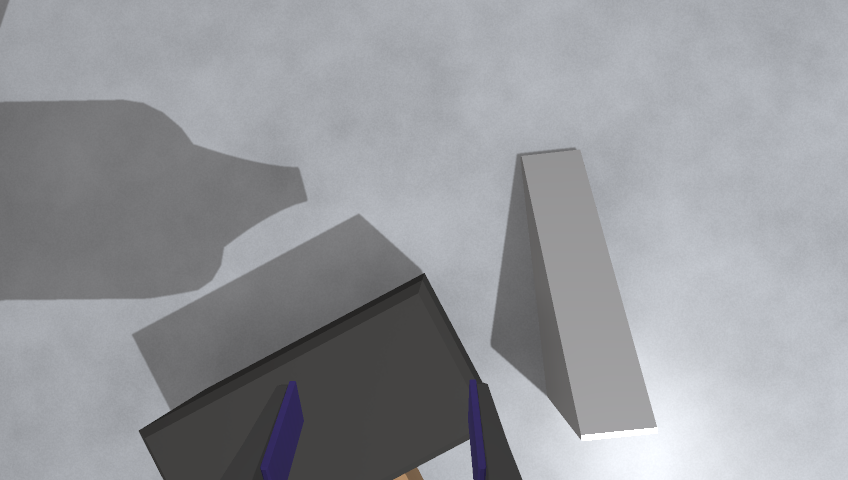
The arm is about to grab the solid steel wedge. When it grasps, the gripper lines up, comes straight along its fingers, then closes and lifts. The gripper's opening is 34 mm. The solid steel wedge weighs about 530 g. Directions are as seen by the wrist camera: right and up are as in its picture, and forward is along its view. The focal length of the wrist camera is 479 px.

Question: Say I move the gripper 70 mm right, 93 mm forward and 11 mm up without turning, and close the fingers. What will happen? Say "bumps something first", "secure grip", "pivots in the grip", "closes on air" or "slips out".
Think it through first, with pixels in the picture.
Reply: Open fingertips: (537, 295) and (623, 294)
Their height above the table: 18 mm
Way in: clear.
The fingers overlap it by 26 mm from their tips.
Width at the pads: 26 mm
Once gripped, the pads press on it head-on.
Weight: about 530 g
Center of mass: (578, 313)
The pads can hold that.
Answer: secure grip

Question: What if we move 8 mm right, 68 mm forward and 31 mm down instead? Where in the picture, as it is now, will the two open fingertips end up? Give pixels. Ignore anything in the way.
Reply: (374, 424) and (473, 424)

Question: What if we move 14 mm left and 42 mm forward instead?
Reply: (291, 351) and (408, 350)

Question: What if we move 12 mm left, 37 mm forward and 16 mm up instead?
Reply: (290, 300) and (411, 298)

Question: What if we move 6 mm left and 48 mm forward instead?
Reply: (322, 347) and (434, 346)
